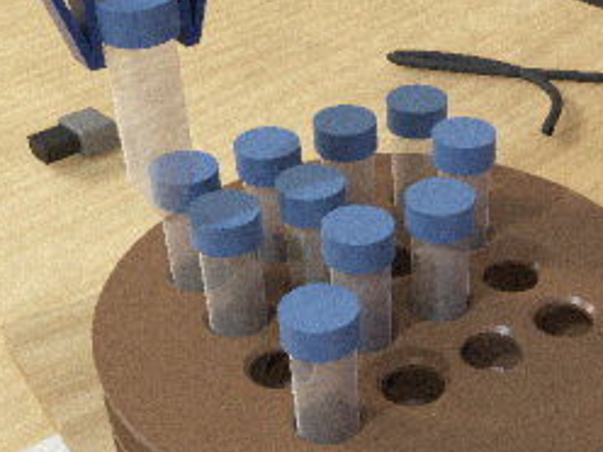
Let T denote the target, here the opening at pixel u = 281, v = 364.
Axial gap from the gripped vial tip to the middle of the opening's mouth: 41.3 mm
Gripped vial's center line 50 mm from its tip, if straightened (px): (140, 53)
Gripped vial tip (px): (169, 217)

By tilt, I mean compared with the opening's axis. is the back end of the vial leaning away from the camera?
no

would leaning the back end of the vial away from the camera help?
yes
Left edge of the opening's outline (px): (248, 368)

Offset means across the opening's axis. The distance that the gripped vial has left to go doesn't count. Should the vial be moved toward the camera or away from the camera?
toward the camera

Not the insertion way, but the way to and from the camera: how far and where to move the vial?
22.0 mm closer to the camera

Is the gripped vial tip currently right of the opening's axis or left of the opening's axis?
Left
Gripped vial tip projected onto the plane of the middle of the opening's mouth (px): (189, 331)
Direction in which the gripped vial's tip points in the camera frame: [-0.07, 0.71, 0.71]
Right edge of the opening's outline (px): (312, 359)
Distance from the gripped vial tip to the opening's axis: 33.6 mm
